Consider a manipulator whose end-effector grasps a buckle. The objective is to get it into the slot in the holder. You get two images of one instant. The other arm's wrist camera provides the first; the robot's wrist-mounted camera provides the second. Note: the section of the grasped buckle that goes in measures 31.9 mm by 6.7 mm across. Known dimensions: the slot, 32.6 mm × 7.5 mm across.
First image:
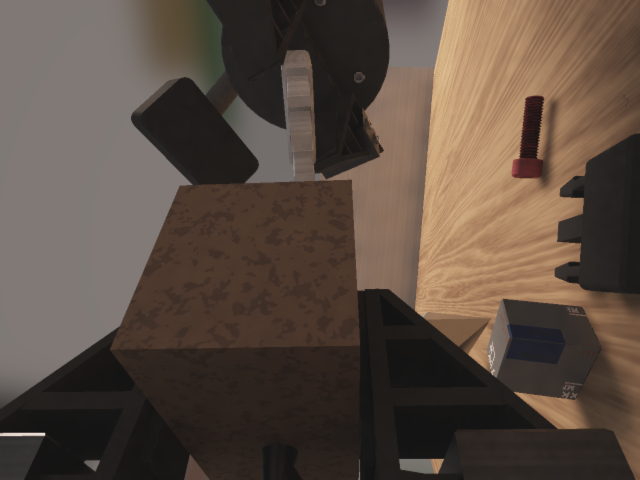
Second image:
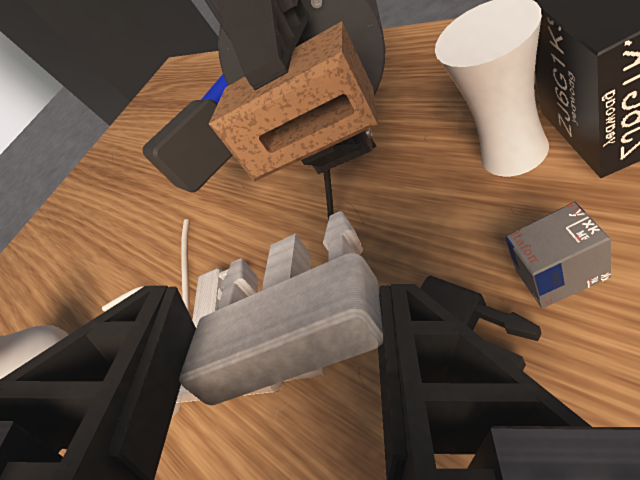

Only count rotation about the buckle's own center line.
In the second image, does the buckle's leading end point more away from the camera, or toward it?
Away

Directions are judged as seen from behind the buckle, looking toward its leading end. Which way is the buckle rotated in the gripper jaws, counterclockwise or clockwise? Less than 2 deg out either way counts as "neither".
Counterclockwise

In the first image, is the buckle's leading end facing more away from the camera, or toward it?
Toward
